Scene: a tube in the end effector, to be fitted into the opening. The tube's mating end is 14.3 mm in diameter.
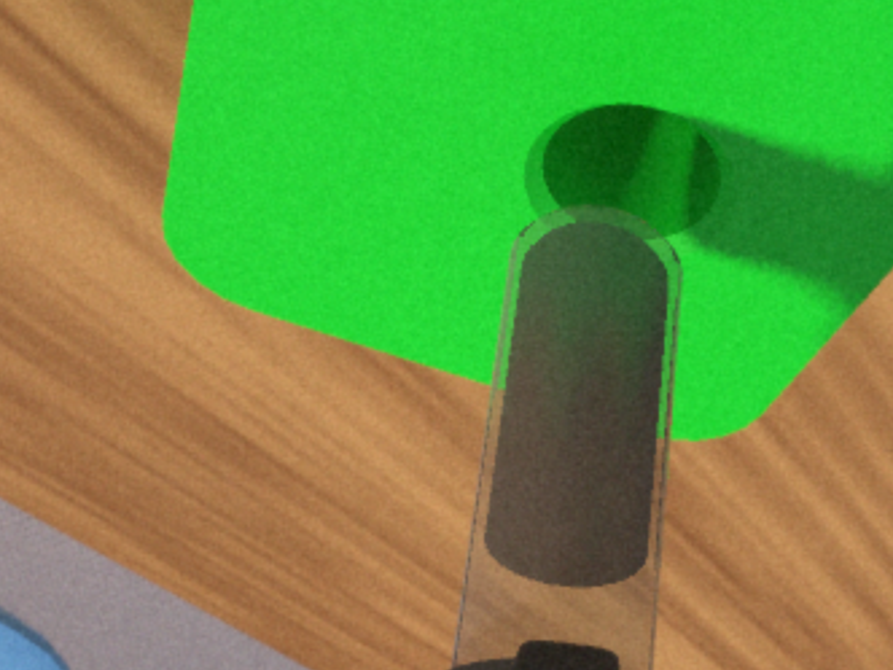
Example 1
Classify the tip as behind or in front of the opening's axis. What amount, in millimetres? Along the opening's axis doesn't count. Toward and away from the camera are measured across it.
In front, 2.9 mm
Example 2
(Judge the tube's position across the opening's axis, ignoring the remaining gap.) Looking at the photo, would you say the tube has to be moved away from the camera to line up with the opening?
Yes
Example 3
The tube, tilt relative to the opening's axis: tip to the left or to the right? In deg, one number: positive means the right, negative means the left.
0
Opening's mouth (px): (630, 188)
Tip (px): (597, 262)
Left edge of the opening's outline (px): (540, 176)
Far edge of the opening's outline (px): (623, 251)
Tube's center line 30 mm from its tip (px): (562, 582)
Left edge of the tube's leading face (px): (519, 252)
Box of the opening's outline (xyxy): [540, 117, 720, 251]
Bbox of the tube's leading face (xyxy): [519, 205, 674, 313]
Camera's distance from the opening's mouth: 12.7 cm
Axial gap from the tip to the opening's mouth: 11.2 mm
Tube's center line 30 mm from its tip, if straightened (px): (562, 582)
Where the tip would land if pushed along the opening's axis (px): (608, 160)
